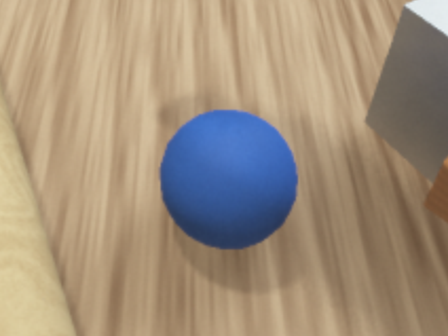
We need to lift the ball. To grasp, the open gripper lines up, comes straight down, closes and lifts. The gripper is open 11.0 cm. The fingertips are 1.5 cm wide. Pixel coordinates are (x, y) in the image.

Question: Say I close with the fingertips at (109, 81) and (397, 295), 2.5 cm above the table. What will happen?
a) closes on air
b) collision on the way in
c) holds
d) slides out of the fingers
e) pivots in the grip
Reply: c
